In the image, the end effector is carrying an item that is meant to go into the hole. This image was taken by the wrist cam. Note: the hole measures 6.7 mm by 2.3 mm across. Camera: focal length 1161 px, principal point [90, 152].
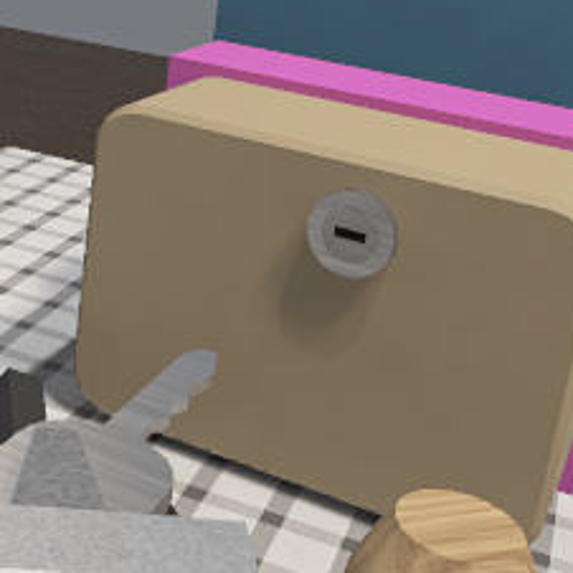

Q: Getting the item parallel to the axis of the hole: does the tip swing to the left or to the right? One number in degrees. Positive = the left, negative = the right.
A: 1

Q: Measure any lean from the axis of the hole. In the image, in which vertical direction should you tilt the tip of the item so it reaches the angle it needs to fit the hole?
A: Down

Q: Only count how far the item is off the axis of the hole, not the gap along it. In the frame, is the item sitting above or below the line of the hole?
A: Above
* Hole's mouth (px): [350, 234]
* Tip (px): [210, 356]
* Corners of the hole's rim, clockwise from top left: [335, 225], [366, 233], [364, 244], [333, 235]
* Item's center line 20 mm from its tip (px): [148, 415]
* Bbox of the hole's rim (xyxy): [333, 225, 366, 244]
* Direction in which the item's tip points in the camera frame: [0.51, -0.25, 0.82]
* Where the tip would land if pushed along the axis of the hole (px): [357, 229]
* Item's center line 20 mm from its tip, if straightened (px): [151, 408]
